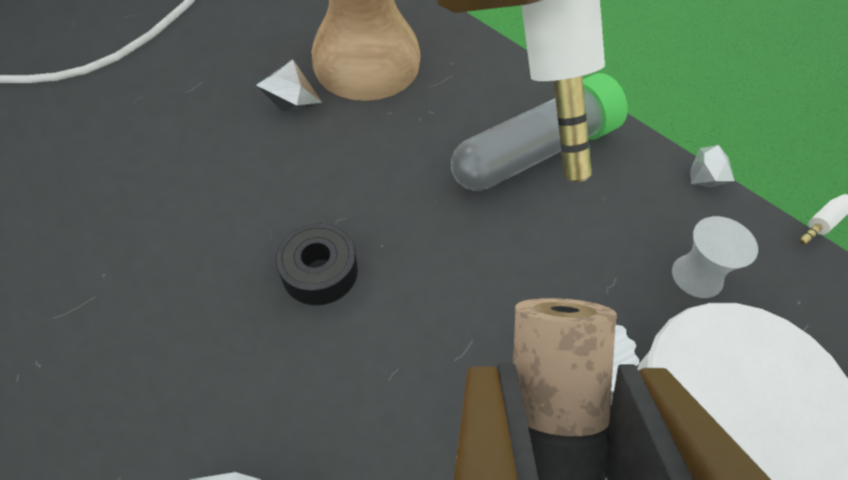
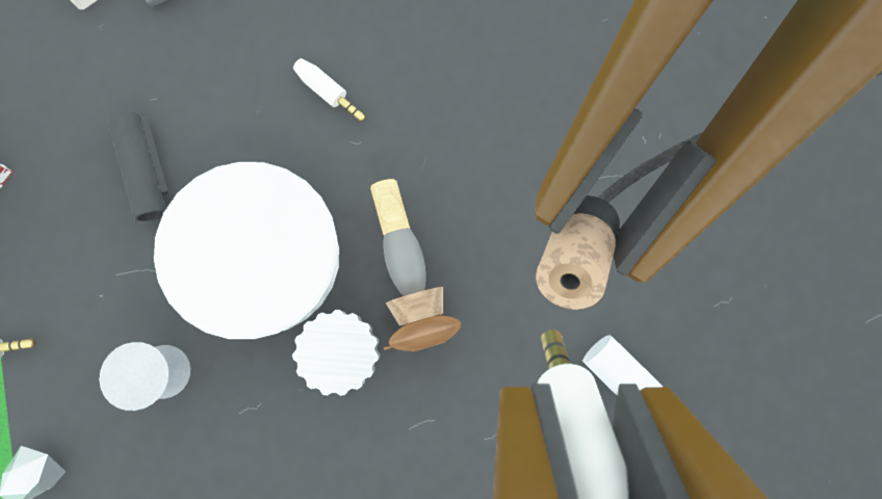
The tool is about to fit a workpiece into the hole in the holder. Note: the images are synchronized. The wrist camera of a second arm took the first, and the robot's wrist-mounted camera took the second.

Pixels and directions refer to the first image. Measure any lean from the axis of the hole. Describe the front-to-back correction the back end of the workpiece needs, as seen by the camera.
Leaning away from the camera
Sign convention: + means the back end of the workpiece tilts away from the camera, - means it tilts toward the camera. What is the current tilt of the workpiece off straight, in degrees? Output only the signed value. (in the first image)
-20
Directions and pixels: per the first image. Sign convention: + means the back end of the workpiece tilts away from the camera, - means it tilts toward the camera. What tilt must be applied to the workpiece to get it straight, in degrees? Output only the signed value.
+20
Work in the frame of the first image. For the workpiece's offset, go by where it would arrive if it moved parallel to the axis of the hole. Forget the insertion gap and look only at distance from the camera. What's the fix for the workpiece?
Move it away from the camera.
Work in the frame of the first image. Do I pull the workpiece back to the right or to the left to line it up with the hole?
left
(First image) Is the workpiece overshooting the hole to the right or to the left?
right
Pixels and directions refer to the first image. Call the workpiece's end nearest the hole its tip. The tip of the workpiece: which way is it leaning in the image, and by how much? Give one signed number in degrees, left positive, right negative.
-8°
